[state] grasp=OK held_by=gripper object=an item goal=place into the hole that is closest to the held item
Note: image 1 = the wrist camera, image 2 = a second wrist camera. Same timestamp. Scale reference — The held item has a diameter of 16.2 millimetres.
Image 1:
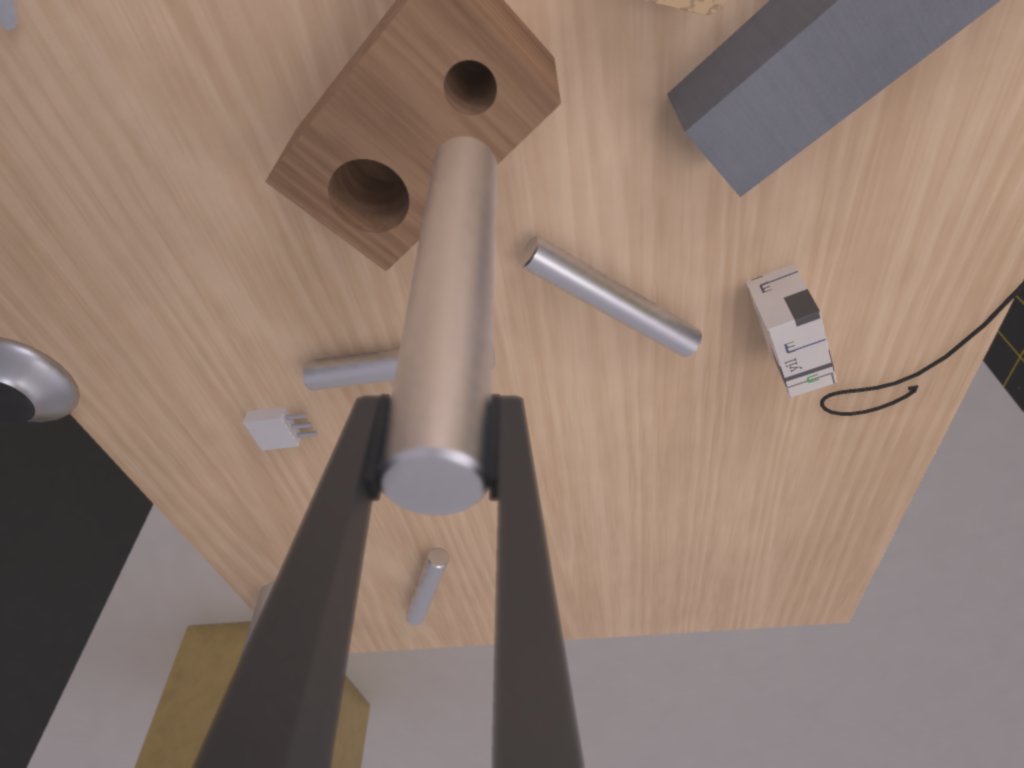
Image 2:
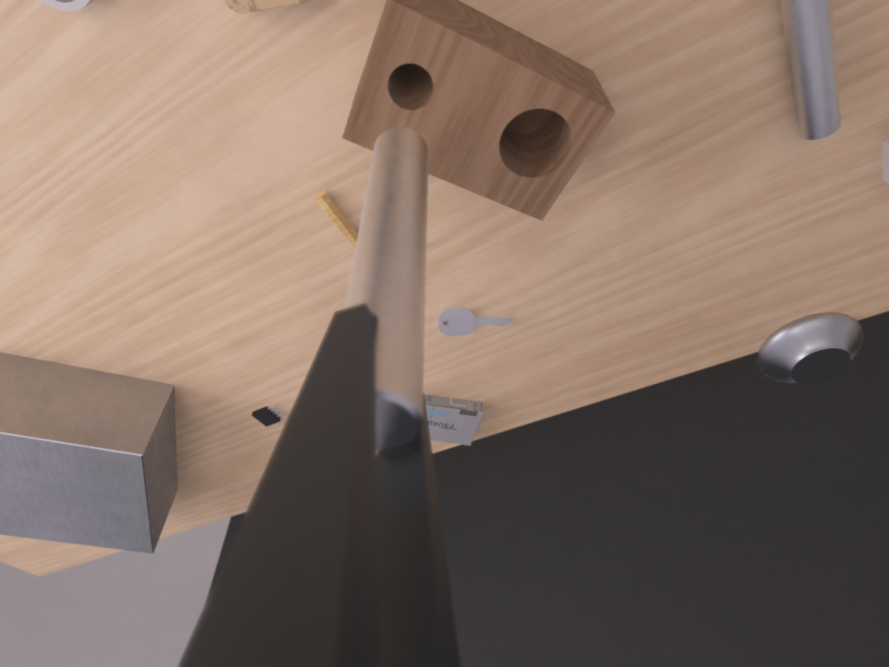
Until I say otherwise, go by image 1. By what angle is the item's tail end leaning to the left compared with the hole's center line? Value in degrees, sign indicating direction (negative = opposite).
0
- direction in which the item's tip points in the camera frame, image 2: [-0.01, -0.69, 0.72]
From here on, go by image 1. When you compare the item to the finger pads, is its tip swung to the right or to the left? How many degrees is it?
0°
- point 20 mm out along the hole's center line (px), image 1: (467, 113)
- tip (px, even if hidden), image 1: (465, 166)
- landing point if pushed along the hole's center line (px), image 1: (474, 88)
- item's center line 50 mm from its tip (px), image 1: (453, 283)
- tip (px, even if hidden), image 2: (401, 152)
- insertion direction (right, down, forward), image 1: [0.00, -0.70, 0.71]
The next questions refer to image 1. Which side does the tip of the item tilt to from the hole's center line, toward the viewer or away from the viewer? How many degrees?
toward, 1°
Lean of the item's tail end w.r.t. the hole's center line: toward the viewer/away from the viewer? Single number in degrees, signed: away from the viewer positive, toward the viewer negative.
1
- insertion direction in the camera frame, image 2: [0.00, -0.70, 0.71]
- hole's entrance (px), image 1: (470, 88)
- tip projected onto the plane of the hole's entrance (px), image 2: (409, 84)
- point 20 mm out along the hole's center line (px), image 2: (408, 109)
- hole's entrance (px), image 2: (410, 87)
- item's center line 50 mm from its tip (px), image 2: (391, 251)
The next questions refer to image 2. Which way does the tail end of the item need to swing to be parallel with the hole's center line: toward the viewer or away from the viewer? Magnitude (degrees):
away, 1°
